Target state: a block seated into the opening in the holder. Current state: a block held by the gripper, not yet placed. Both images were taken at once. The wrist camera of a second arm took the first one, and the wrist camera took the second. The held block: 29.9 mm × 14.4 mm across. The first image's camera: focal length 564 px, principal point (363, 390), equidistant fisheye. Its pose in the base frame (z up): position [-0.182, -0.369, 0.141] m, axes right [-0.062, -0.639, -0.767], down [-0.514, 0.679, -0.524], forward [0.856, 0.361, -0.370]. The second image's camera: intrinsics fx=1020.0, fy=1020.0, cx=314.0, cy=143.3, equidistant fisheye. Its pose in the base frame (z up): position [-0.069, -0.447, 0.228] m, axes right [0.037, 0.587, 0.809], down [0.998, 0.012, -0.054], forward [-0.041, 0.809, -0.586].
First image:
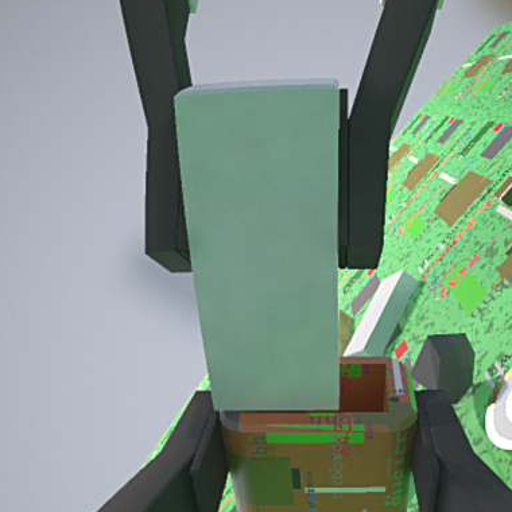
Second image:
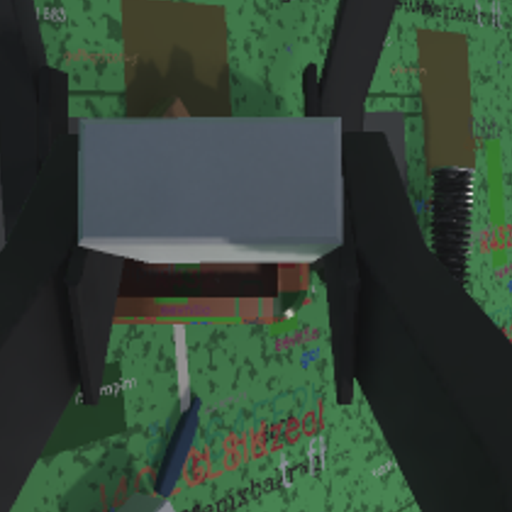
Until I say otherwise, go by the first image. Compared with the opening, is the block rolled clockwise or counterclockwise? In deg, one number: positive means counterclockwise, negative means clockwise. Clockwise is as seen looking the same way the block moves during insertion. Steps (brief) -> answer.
Across its tip, its midline runs from (222, 394) to (335, 394)
Matched to the opening, that would run from (222, 394) to (335, 394)
So it's rolled about 0°
Answer: 0

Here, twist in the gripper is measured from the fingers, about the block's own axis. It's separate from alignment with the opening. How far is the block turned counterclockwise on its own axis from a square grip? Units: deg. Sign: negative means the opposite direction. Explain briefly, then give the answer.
Across its tip, its midline runs from (222, 394) to (335, 394)
Square in the fingers, that would run from (222, 394) to (335, 394)
So it's rolled about 0°
Answer: 0

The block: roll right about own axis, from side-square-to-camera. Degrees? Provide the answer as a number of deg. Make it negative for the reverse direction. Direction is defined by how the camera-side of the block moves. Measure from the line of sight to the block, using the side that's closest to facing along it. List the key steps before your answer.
Across its tip, its midline runs from (222, 394) to (335, 394)
Square to the camera, that would run from (222, 399) to (335, 389)
So it's rolled about 8° left
Answer: -8

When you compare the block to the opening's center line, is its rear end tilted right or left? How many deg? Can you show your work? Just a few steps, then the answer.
Tip at (278, 394)
50 mm back along its center line: (264, 197)
If it were straight, that would be at (264, 197)
The difference has a component of 0.0 px right
At about 4.9 px/mm, that's 0.0 / 4.9 = 0.0 mm
Its rear end leans asin(0.0 / 50) = 0° that way
Answer: 0°

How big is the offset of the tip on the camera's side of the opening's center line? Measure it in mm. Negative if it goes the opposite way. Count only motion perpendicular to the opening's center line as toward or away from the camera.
2.3

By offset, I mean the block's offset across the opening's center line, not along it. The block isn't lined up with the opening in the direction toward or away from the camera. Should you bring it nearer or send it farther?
Farther
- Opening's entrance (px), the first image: (317, 386)
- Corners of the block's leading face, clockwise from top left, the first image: (226, 379), (335, 379), (335, 410), (218, 410)
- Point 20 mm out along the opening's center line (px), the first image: (314, 317)
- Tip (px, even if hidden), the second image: (230, 223)
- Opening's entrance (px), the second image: (178, 241)
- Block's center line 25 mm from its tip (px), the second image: (225, 213)
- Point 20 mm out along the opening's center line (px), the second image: (168, 235)
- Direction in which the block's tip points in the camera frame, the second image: [-0.05, 0.14, 0.99]
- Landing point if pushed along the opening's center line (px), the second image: (230, 223)
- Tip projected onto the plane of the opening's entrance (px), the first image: (278, 394)
